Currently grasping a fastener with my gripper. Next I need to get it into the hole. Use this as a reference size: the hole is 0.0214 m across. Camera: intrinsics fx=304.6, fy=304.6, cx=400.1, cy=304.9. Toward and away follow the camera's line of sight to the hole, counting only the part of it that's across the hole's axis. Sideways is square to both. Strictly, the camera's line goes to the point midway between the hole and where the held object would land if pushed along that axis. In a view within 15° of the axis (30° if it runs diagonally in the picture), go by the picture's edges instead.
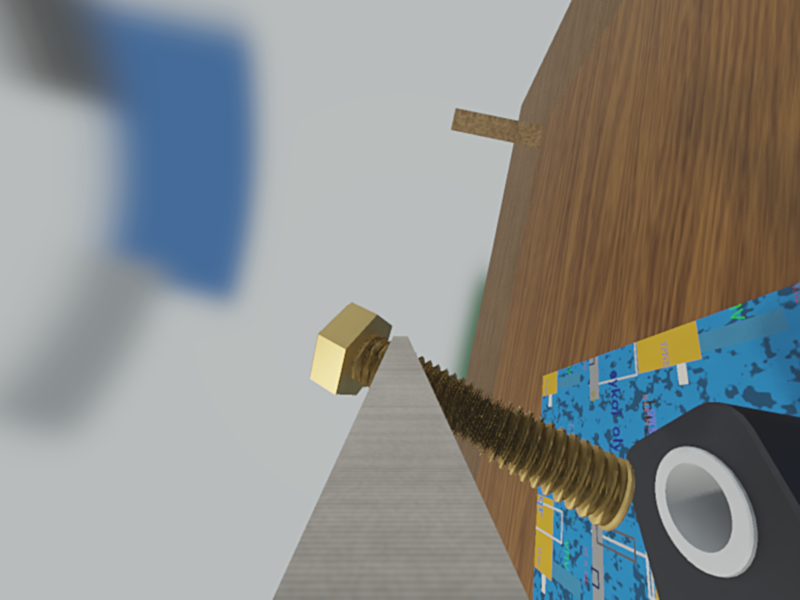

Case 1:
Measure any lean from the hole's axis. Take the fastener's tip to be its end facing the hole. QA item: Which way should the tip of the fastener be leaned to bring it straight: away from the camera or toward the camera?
The tip should be leaned 10° away from the camera.
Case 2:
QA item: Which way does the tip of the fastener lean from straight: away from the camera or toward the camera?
The tip leans 10° toward the camera.
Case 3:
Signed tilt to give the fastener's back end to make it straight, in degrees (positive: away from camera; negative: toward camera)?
-10°
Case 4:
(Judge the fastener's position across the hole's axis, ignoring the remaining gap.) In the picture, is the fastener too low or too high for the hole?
It's too low in the picture.
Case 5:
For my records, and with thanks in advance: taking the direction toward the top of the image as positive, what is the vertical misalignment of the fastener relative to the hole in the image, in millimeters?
-1.9 mm
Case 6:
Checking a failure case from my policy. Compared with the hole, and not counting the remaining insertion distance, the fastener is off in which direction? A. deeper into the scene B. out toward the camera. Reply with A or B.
B
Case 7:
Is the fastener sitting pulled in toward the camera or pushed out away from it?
Pulled in toward the camera, 4.5 mm.
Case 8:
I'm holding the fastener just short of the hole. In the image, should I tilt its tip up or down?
Up
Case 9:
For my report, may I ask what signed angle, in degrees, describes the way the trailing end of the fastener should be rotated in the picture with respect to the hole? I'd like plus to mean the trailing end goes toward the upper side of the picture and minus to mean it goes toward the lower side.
-19°
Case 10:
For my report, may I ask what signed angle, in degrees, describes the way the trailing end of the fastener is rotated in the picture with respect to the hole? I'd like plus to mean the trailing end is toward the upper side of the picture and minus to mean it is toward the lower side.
+19°
